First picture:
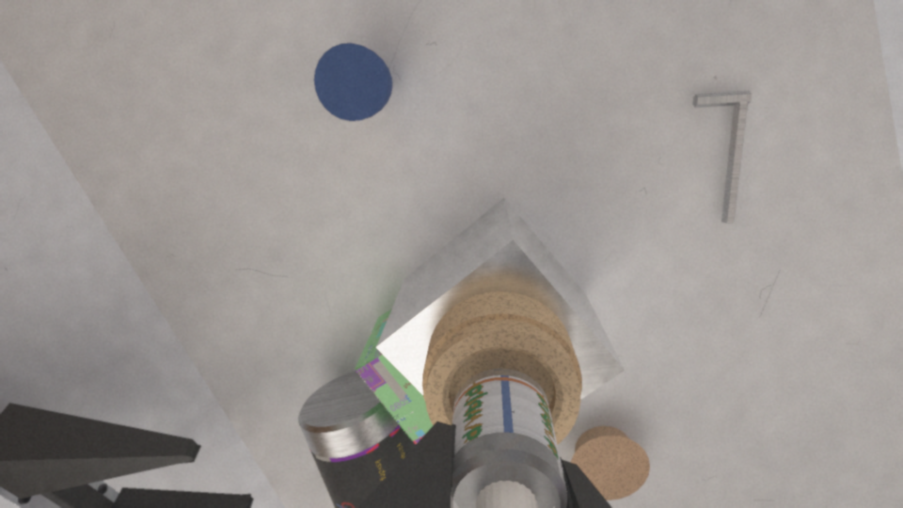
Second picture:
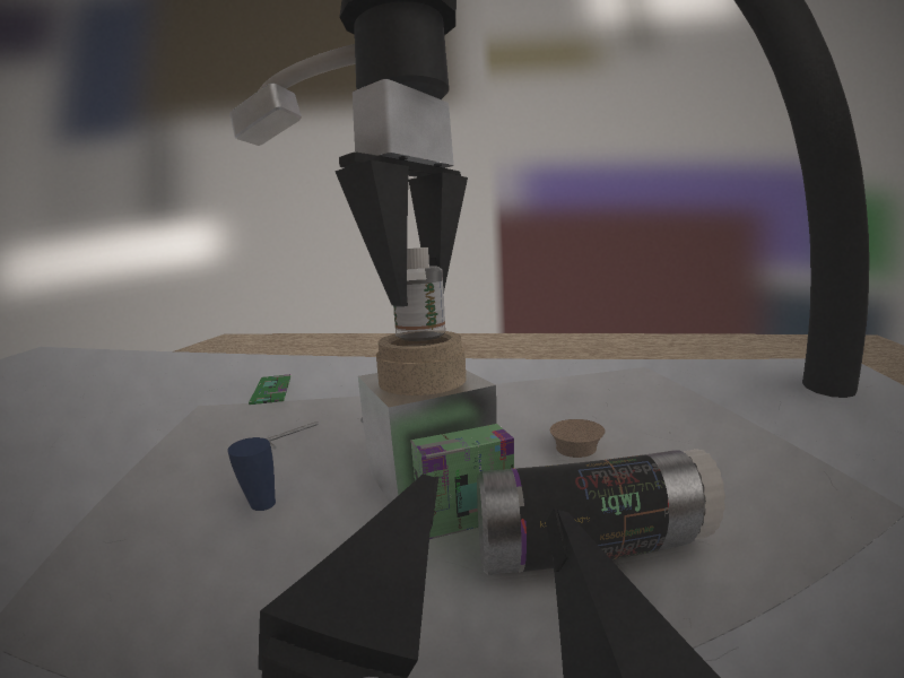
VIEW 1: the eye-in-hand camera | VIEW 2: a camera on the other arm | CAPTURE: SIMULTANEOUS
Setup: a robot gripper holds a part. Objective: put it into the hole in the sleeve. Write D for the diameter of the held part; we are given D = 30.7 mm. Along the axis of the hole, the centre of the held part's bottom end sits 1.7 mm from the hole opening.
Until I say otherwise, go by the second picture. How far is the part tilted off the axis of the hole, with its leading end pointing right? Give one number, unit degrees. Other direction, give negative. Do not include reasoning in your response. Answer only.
0
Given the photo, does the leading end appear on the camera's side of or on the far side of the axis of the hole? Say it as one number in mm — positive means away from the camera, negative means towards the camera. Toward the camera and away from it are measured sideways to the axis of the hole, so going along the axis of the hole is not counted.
-0.9
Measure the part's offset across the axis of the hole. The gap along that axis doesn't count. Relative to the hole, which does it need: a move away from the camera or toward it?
away
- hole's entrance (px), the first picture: (502, 400)
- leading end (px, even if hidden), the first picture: (500, 406)
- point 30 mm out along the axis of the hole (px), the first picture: (506, 464)
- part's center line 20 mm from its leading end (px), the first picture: (503, 447)
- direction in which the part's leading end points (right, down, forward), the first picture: [0.06, -0.31, 0.95]
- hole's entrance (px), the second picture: (419, 338)
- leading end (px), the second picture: (420, 336)
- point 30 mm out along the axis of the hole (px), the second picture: (416, 290)
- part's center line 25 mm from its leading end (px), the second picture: (418, 295)
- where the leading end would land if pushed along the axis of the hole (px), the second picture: (421, 338)
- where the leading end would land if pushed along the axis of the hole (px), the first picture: (500, 403)
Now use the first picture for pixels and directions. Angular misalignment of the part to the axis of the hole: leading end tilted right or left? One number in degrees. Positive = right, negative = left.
0
